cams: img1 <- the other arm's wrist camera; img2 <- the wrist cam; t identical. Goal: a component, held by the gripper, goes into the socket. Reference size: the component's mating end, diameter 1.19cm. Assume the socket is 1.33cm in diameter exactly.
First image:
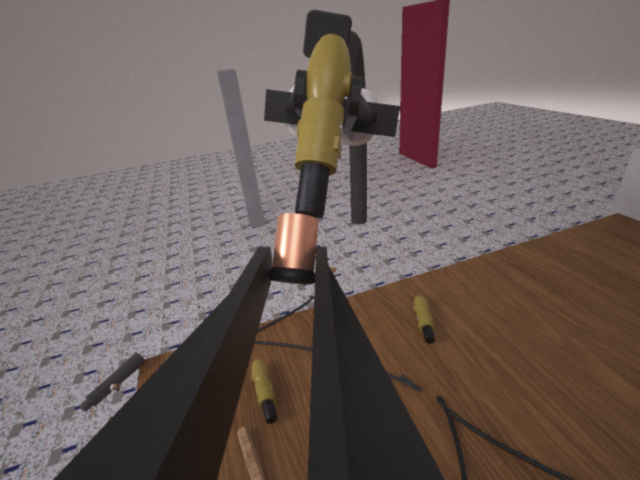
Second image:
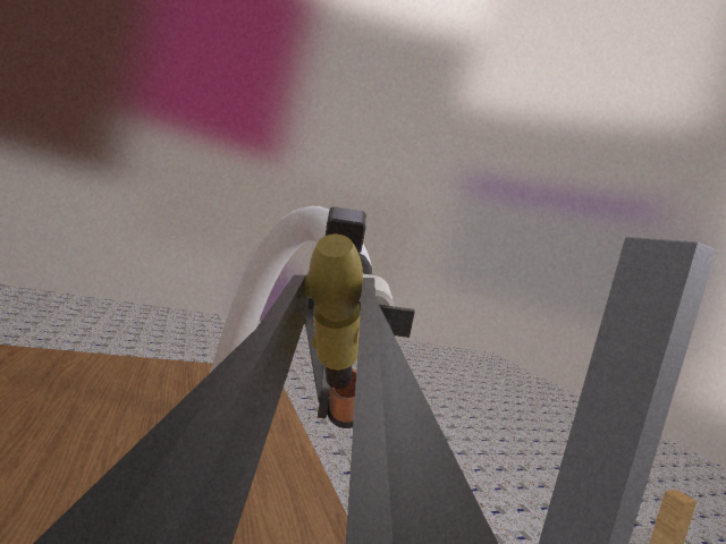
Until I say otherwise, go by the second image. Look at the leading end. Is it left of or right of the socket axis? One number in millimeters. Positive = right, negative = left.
-4.2
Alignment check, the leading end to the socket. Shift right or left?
Right
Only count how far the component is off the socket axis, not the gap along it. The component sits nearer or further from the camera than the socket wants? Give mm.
Further, 2.0 mm.
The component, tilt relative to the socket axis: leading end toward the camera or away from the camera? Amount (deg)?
Toward, 1 deg
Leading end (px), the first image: [309, 215]
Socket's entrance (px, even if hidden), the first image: [298, 218]
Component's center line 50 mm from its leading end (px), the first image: [324, 100]
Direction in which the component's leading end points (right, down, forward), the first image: [-0.13, 0.98, -0.16]
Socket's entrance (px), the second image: [347, 383]
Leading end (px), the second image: [338, 377]
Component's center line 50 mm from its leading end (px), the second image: [336, 302]
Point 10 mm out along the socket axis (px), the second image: [348, 371]
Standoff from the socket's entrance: 1.5 mm
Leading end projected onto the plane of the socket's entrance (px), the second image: [338, 379]
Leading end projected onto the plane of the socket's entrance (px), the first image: [308, 218]
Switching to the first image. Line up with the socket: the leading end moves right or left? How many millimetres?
Left, 4.1 mm
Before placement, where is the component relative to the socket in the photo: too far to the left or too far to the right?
It's too far to the right.
